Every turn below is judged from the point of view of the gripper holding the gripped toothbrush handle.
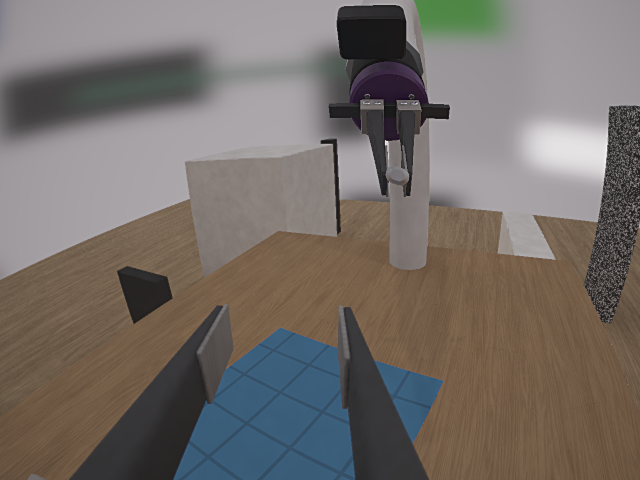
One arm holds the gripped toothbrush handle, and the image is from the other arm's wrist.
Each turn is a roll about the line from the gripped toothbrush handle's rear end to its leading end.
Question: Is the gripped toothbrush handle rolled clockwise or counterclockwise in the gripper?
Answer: counterclockwise
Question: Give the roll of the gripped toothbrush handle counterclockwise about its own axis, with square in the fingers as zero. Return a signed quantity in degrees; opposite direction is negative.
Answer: 17.3
